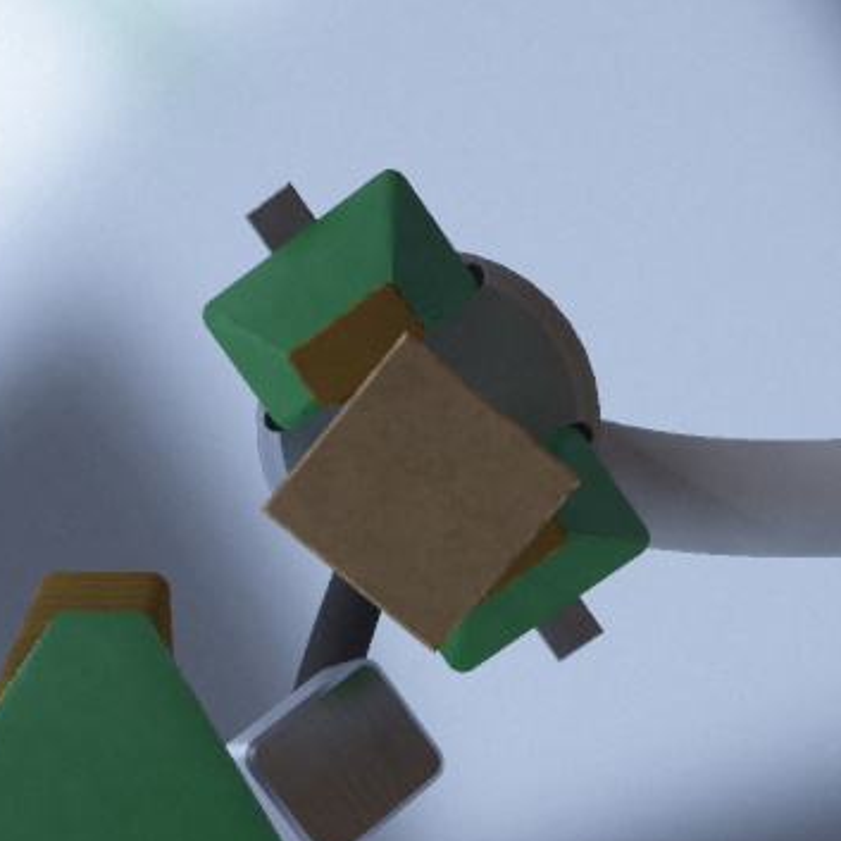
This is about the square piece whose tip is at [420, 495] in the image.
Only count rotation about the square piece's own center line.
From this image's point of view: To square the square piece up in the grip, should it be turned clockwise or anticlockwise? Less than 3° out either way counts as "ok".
Clockwise

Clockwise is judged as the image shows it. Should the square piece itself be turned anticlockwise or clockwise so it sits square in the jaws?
Clockwise

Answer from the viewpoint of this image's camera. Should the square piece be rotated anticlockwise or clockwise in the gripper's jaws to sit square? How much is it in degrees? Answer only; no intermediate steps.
Clockwise, 15°

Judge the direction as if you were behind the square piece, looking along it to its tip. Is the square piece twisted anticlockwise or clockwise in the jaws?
Clockwise
